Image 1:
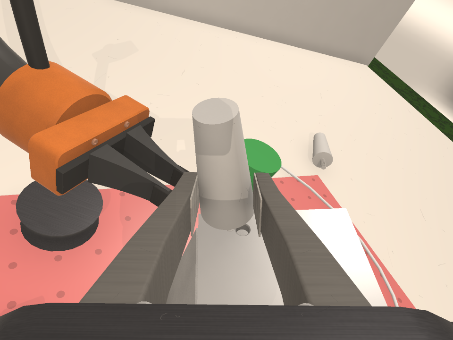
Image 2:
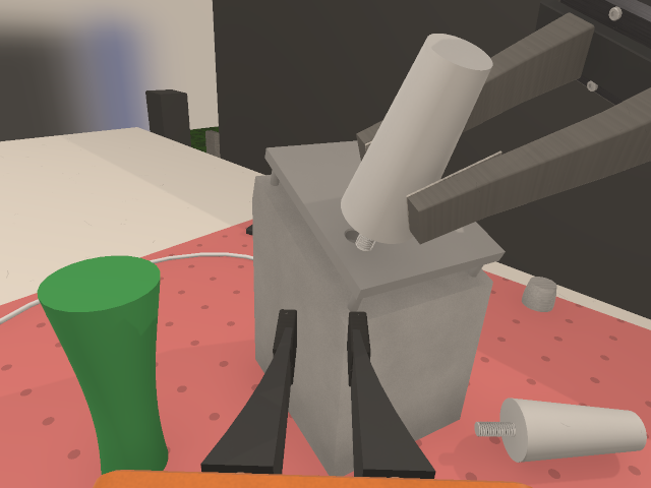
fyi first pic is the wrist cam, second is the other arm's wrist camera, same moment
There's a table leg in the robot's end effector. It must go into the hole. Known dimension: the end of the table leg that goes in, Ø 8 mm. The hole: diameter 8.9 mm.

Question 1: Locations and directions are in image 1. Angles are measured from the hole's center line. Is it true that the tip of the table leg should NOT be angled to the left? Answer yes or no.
no

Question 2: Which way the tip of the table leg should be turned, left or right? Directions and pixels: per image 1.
It should be turned to the left.

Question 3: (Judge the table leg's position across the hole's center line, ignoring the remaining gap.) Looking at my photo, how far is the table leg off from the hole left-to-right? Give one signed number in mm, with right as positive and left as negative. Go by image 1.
-8 mm

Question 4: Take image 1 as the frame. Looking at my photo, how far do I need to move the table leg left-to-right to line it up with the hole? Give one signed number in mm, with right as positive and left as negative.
+8 mm

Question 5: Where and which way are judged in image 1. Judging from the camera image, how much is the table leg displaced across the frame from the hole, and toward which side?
8 mm toward the left
